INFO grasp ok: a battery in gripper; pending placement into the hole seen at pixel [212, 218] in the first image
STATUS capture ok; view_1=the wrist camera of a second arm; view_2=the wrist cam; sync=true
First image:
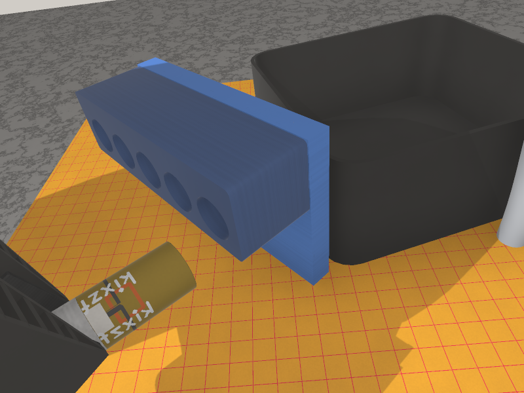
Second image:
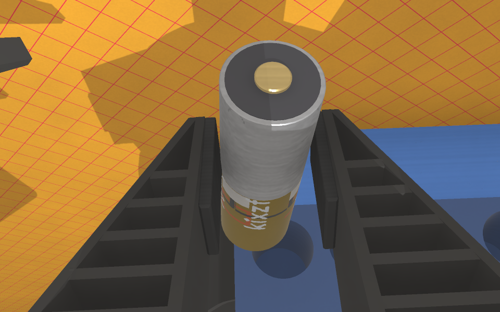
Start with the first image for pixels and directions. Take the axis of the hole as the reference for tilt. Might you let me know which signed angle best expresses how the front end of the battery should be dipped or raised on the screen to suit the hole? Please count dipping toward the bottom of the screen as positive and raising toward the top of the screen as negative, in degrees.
-2°
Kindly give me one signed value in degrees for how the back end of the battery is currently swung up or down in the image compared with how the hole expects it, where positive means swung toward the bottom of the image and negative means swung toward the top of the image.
-2°
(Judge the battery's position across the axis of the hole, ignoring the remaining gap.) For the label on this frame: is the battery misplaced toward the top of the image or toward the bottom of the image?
Bottom
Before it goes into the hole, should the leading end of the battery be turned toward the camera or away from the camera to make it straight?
away
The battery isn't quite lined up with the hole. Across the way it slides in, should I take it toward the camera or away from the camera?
away
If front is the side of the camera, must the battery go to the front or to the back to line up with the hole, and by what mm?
To the back, 5 mm.
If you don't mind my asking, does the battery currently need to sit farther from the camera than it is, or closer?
farther
